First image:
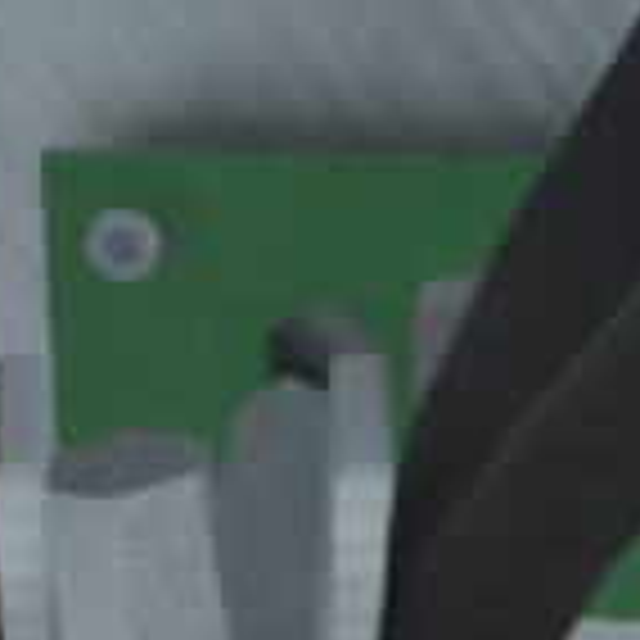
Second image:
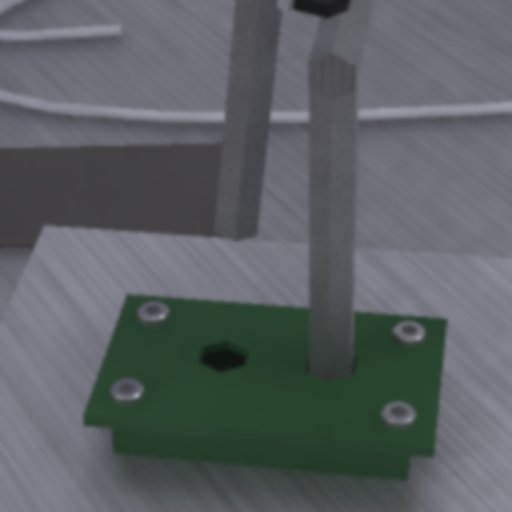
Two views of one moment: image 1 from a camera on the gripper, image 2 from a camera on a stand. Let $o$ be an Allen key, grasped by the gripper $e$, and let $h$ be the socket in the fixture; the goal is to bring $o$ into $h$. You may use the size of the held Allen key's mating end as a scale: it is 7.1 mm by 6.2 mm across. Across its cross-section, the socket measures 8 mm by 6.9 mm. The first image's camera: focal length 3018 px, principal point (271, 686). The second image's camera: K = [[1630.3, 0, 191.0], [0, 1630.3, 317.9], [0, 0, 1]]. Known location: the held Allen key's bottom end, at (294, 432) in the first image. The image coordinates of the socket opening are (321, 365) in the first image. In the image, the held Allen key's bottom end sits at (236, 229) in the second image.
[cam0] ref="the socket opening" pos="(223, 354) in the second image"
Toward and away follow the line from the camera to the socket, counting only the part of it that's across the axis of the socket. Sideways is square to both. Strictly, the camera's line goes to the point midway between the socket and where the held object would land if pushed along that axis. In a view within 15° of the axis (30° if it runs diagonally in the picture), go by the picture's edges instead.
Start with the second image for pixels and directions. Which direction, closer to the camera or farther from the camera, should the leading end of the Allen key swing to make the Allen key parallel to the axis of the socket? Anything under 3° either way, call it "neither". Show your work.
Leading end at (236, 229)
30 mm back along its center line: (254, 47)
If it were straight, that would be at (230, 43)
The difference has a component of 3.3 px closer to the camera
At about 3.56 px/mm, that's 3.3 / 3.56 = 0.9 mm
Its tail end leans asin(0.9 / 30) = 2° that way, so its leading end points farther from the camera
Answer: neither

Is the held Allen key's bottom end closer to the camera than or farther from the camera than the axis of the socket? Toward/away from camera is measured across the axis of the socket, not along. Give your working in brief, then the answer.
The second image: leading end at (236, 229), socket at (223, 354)
The first image: leading end at (294, 432), socket at (321, 365)
Let g be the gap along the axis, d the offset away from the second image's camera, and s the offset to the right in the second image
s ≈ 2.5 mm
In the second image it looks 18.1 mm out along the axis: 0.78 g + 0.63 d = 18.1
In the first image it looks 4.1 mm out along the axis: 0.35 g - 0.74 d - 0.57 s = 4.1
Solving: g = 21.2 mm, d = 2.5 mm
Answer: Farther

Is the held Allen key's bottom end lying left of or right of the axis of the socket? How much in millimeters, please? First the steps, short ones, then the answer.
Leading end at (236, 229), socket at (223, 354)
Gap along the axis ≈ 21.1 mm
Pushed straight in, it lands at (239, 343)
Its miss has a component of 16.1 px right
Scale that way ≈ 6.58 px/mm
Offset = 16.1 / 6.58 = 2.4 mm
Answer: Right, 2.4 mm

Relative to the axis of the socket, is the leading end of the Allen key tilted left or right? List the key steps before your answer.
Leading end at (236, 229)
30 mm back along its center line: (254, 47)
If it were straight, that would be at (230, 43)
The difference has a component of 23.9 px right
At about 7.5 px/mm, that's 23.9 / 7.5 = 3.2 mm
Its tail end leans asin(3.2 / 30) = 6° that way, so its leading end points left
Answer: Left

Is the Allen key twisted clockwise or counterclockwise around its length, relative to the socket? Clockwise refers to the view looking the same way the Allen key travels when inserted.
Counterclockwise

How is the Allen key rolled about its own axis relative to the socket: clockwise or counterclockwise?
Counterclockwise

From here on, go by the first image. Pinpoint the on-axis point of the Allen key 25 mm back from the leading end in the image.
(264, 606)

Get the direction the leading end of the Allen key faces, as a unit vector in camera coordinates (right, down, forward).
[0.07, -0.42, 0.90]

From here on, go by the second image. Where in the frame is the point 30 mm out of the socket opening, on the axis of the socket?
(217, 187)

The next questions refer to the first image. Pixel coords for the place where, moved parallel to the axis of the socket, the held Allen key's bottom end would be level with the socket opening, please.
(350, 320)

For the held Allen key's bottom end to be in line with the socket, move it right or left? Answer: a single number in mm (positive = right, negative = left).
-0.4
